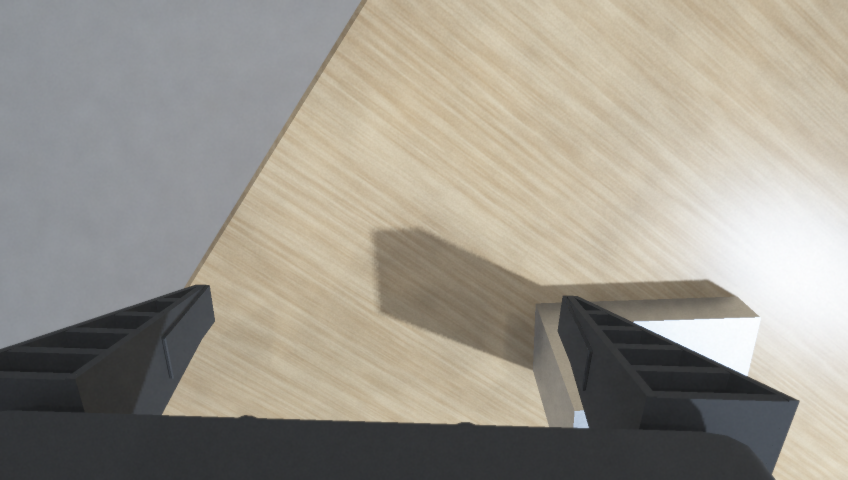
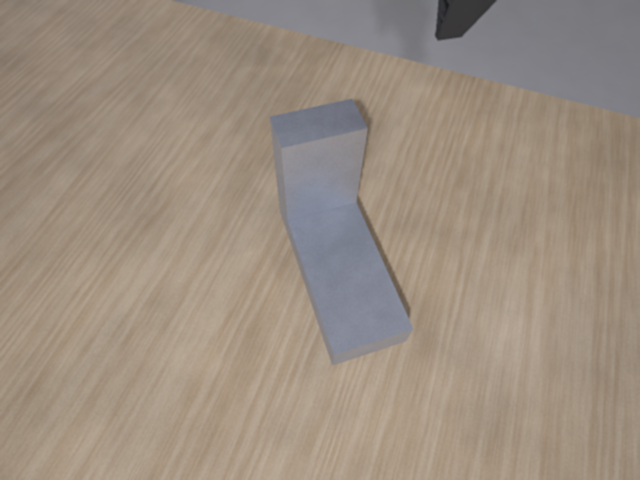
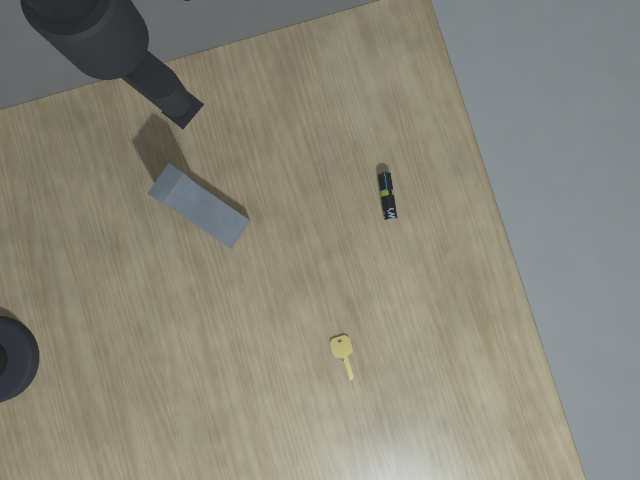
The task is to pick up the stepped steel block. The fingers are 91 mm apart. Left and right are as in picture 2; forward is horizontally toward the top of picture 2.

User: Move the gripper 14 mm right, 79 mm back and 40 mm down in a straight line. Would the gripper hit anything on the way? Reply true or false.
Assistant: false
